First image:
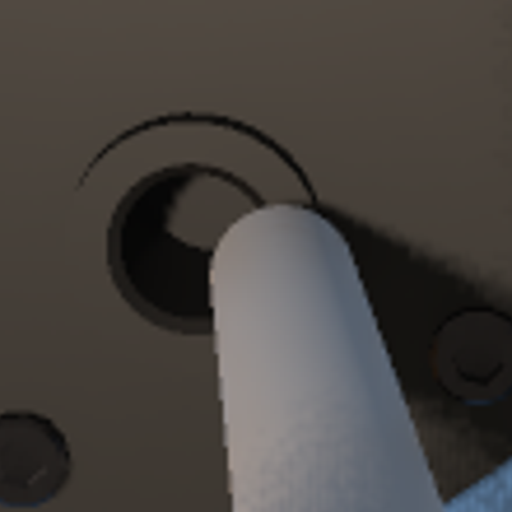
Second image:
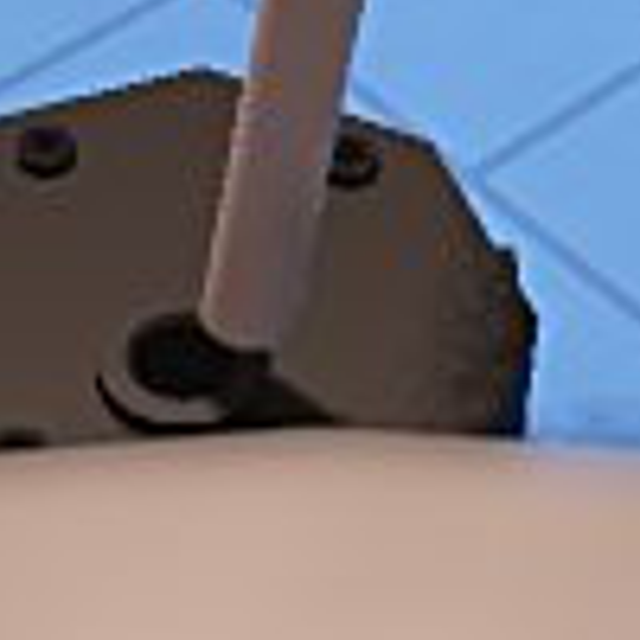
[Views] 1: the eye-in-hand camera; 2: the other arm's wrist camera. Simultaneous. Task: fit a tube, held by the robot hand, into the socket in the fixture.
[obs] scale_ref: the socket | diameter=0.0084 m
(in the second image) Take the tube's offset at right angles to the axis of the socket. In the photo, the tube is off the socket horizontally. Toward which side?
The right side
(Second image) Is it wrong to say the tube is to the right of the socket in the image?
No
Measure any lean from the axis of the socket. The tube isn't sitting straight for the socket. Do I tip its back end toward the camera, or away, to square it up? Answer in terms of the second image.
Toward
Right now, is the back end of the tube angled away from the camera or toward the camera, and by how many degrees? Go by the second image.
Away from the camera, 5 degrees
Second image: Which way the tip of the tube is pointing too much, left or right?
It points too much to the left.
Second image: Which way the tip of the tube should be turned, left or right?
It should be turned to the right.
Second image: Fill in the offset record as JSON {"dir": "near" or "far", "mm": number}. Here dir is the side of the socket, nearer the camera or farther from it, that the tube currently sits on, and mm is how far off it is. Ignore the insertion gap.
{"dir": "near", "mm": 1.1}
